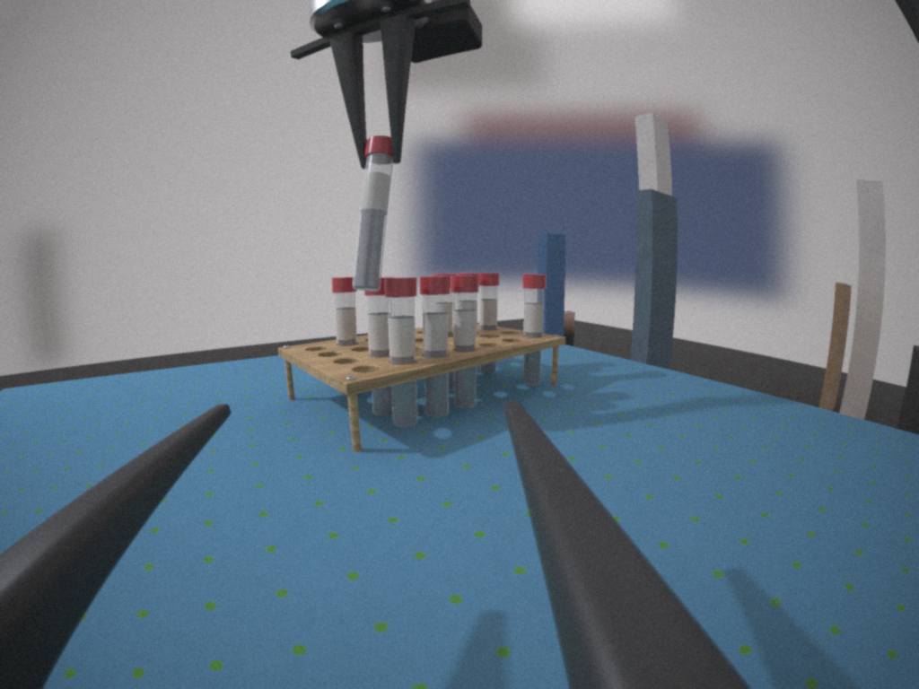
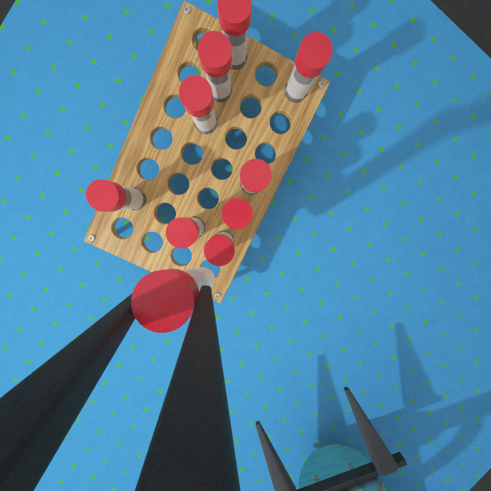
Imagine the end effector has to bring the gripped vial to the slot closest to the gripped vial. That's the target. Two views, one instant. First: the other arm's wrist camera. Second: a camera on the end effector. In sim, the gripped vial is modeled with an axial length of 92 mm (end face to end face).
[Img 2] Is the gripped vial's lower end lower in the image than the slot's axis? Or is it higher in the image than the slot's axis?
higher
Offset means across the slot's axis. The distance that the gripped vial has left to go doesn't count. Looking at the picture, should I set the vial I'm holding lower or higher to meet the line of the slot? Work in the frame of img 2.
lower
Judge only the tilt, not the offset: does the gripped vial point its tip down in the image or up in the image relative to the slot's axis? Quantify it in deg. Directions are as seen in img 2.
down, 11°
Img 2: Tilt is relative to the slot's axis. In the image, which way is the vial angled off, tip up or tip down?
Tip down
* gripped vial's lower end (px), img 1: (366, 289)
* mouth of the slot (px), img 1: (366, 368)
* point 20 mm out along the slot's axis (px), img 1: (364, 334)
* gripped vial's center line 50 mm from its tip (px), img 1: (374, 205)
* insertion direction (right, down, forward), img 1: [0.00, 0.98, 0.19]
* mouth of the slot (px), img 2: (210, 269)
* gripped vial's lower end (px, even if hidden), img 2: (202, 279)
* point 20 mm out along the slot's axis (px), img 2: (207, 275)
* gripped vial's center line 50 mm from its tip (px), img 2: (188, 286)
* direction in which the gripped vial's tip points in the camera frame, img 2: [-0.03, 0.05, 1.00]
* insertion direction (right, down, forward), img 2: [-0.03, -0.14, 0.99]
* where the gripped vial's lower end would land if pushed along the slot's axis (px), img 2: (209, 264)
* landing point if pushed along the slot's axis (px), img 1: (369, 367)
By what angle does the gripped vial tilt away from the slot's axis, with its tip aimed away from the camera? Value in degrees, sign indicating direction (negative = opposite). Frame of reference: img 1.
-9
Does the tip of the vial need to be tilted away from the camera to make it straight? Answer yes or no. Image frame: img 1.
yes
